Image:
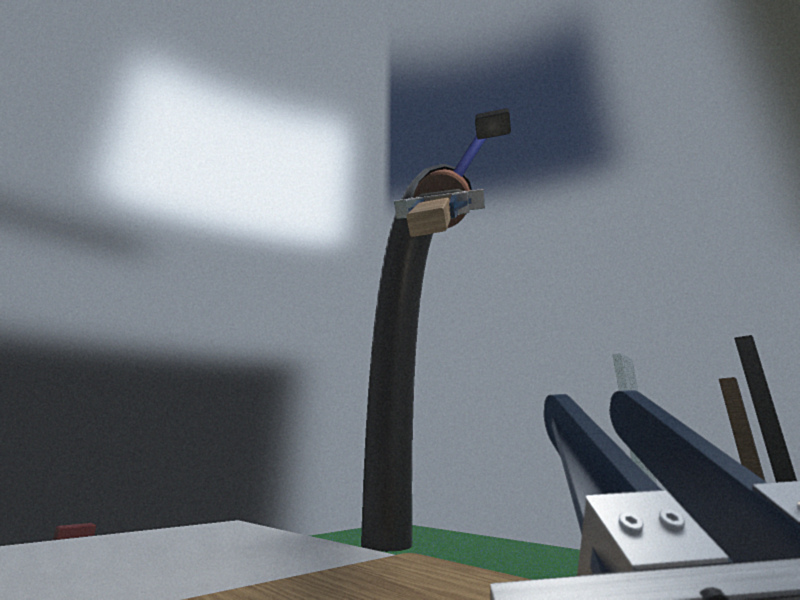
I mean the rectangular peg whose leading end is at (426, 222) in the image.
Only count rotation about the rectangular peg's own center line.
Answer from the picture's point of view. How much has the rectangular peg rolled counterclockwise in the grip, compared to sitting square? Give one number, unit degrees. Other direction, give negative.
3
